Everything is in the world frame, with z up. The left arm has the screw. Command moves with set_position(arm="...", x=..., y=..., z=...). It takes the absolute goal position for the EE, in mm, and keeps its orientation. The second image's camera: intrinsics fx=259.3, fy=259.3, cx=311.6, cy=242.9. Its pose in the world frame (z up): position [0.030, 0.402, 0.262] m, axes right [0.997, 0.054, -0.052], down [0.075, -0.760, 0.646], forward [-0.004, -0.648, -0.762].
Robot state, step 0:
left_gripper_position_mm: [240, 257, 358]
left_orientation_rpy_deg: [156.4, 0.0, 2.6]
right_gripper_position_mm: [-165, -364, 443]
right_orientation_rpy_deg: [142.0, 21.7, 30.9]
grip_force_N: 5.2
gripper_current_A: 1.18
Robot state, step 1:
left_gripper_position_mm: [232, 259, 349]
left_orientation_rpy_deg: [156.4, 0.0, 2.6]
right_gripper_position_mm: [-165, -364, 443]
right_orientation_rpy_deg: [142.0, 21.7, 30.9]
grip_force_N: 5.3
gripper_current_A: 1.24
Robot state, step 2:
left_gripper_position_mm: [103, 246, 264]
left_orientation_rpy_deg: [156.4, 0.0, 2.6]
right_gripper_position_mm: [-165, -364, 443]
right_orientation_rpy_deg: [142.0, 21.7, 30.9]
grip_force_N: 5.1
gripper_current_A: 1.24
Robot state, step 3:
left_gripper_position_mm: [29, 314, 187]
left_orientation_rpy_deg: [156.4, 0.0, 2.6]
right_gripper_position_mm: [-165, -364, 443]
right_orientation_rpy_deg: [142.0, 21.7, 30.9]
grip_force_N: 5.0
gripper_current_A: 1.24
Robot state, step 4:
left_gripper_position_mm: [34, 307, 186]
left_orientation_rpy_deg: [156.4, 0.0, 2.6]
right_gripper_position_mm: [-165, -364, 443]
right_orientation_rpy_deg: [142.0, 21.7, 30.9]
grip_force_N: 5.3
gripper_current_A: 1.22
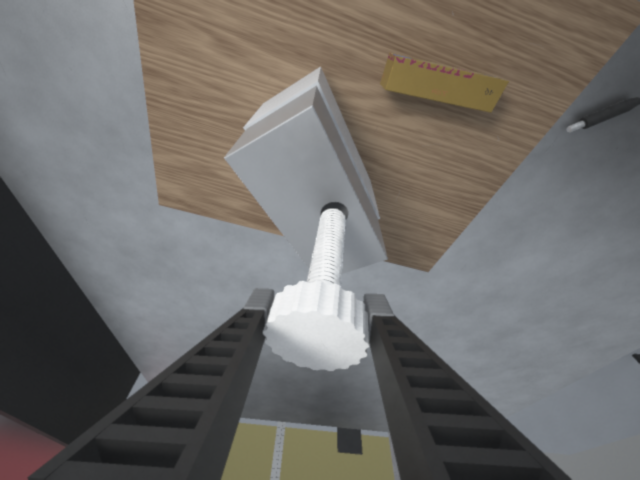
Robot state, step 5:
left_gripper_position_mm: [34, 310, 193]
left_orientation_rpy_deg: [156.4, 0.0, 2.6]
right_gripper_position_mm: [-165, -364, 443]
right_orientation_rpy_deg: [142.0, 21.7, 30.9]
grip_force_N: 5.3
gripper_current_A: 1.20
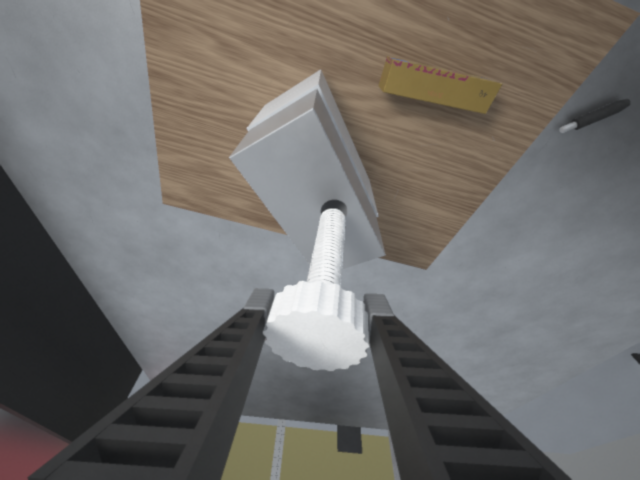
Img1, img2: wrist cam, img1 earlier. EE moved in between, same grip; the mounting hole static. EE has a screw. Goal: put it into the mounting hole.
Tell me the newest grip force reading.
5.3 N
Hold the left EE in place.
set_position(arm="left", x=34, y=310, z=193)
